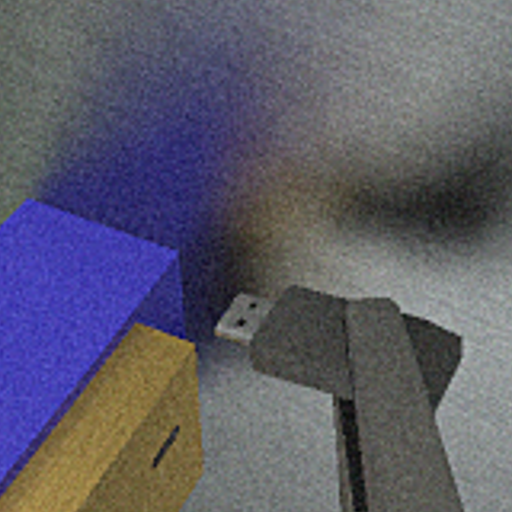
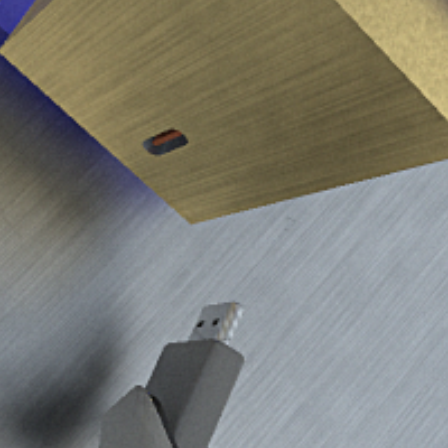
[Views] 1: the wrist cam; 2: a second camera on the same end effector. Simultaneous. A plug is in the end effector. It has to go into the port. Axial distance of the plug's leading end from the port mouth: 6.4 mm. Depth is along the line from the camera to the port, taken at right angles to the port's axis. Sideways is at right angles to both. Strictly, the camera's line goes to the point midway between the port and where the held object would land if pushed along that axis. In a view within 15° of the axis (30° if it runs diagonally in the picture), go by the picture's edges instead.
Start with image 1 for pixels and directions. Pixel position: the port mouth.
[165, 447]
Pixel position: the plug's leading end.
[228, 314]
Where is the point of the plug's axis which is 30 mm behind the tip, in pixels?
[421, 368]
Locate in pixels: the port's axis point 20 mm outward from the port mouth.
[280, 493]
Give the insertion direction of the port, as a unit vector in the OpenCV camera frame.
[-0.88, -0.25, 0.41]
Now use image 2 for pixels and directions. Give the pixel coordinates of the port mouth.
[164, 142]
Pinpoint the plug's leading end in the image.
[223, 307]
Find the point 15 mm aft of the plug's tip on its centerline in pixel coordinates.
[181, 400]
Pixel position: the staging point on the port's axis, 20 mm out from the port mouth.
[78, 270]
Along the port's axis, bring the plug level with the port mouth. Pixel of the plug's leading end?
[246, 271]
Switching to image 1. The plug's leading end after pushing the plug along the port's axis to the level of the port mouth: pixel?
[189, 300]
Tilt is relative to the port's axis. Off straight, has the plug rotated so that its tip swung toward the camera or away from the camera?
Away from the camera
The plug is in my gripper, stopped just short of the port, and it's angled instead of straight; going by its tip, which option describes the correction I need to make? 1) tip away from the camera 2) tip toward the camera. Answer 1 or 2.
2
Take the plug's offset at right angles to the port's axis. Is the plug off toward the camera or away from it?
toward
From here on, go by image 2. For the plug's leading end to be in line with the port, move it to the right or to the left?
left
